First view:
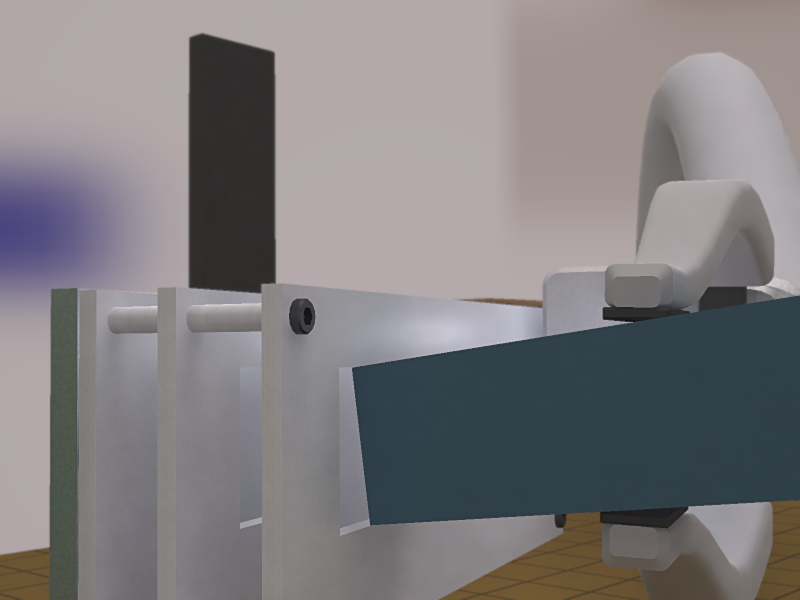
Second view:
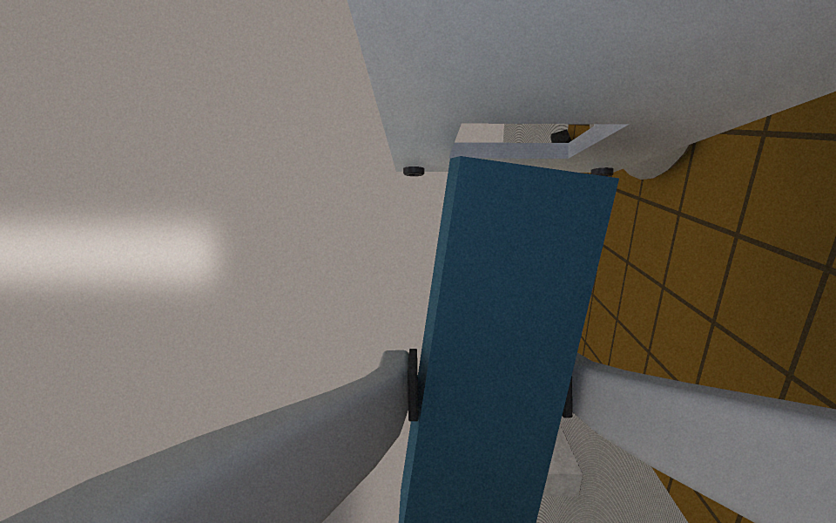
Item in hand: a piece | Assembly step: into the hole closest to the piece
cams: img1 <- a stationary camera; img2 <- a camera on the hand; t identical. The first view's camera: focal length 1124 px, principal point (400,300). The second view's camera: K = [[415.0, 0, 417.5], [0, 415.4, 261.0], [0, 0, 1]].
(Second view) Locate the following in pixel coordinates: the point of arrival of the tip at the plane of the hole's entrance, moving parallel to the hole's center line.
(521,141)
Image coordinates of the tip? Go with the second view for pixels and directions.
(521,166)
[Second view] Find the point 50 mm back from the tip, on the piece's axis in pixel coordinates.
(482,375)
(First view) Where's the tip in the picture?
(406,439)
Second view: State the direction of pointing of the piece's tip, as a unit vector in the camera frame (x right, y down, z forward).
[0.13, -0.96, -0.22]
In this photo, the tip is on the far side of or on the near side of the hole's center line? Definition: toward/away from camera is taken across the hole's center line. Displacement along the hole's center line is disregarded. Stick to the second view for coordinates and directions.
Near side
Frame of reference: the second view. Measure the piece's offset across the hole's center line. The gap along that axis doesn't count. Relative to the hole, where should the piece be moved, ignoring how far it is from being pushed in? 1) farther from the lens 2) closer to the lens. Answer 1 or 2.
1
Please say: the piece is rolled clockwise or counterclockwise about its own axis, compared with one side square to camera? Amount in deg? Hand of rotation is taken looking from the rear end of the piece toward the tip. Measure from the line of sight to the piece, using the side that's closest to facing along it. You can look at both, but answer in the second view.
Clockwise, 13°
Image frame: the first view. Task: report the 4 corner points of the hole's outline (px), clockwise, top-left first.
(339,367), (407,364), (409,512), (340,535)
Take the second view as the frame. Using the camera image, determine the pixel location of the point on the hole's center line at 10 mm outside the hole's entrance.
(523,189)
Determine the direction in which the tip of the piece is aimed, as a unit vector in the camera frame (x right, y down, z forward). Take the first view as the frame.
[-0.81, 0.16, 0.57]
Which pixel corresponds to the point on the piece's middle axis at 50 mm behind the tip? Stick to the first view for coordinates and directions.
(641,413)
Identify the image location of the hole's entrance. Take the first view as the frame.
(376,444)
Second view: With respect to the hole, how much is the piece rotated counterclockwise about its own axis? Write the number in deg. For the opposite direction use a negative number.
0
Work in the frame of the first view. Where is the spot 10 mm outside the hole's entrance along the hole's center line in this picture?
(422,446)
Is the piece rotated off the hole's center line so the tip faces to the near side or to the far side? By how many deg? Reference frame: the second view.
Near side, 9°
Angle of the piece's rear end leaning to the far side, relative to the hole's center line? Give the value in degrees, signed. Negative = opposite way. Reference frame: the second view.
9
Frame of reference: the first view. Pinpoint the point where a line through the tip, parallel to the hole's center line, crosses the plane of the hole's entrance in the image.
(381,438)
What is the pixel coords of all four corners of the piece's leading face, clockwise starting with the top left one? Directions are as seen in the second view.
(450,158), (460,155), (619,178), (565,174)
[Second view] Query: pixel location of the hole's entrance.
(523,144)
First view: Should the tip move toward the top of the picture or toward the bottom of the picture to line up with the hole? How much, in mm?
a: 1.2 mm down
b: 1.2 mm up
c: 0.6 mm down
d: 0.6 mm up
a
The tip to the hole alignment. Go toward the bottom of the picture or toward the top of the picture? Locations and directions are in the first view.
Down
